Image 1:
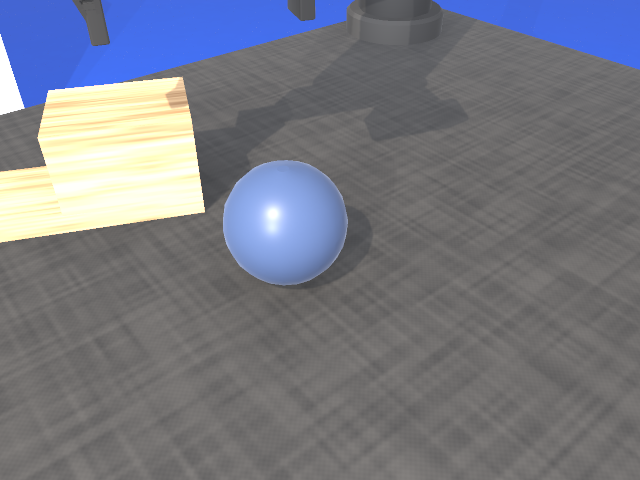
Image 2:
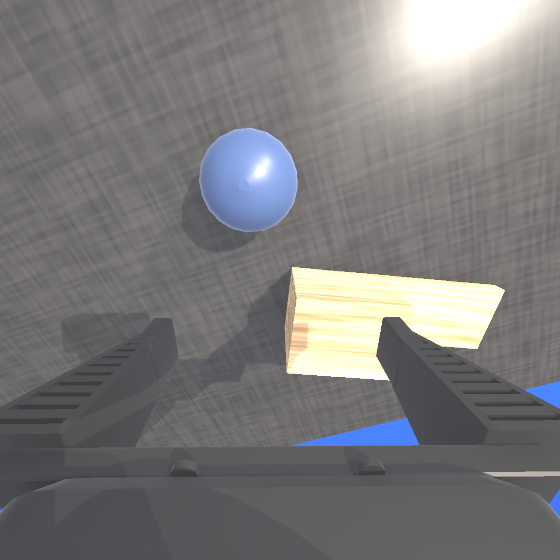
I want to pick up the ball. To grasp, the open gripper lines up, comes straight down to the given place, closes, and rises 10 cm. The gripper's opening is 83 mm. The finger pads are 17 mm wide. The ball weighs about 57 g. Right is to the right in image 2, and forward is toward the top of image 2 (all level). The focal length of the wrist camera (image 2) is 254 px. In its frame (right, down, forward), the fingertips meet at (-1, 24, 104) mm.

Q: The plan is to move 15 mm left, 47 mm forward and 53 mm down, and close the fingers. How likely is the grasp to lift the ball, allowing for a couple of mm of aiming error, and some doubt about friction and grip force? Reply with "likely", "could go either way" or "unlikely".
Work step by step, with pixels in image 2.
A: Open fingertips: (170, 204) and (326, 204)
Their height above the table: 49 mm
Way in: clear.
The fingers overlap it by 8 mm from their tips.
They meet a corner or a slope.
That's too steep for friction to hold.
Answer: unlikely

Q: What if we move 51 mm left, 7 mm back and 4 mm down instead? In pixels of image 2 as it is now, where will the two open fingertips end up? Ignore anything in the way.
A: (63, 346) and (255, 345)

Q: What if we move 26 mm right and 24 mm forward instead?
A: (237, 283) and (458, 283)

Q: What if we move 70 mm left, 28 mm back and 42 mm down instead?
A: (91, 336) and (230, 335)

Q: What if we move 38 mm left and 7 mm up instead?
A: (69, 348) and (286, 347)

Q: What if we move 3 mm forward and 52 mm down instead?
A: (207, 282) and (347, 281)

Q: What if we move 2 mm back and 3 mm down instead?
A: (179, 338) and (375, 337)

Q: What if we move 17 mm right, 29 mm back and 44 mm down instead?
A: (237, 334) and (372, 334)
